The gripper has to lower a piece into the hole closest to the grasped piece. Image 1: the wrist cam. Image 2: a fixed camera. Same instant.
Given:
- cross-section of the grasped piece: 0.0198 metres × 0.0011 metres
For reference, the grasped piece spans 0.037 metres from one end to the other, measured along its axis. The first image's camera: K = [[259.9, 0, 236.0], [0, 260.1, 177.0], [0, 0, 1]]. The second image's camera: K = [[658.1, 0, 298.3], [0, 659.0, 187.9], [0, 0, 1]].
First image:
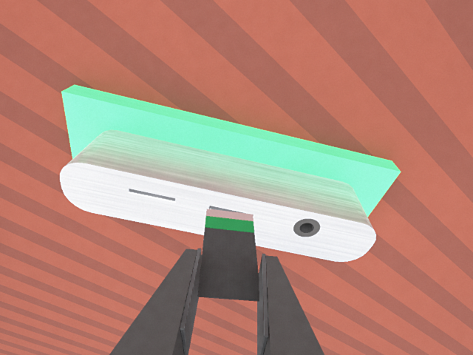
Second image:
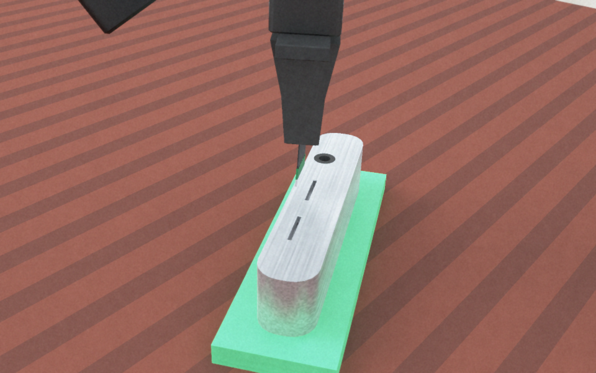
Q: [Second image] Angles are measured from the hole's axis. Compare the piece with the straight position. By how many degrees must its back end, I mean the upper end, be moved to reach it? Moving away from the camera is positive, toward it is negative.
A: -4.5°
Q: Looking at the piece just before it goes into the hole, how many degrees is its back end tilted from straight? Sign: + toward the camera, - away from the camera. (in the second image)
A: -4.5°
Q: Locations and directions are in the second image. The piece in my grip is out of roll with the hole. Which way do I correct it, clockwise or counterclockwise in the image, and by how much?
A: Clockwise, by 2.3°.
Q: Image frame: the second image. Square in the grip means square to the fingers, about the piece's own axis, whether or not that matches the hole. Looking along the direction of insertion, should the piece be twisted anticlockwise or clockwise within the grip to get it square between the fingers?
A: anticlockwise
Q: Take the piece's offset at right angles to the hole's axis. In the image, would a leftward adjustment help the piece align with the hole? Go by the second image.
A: No
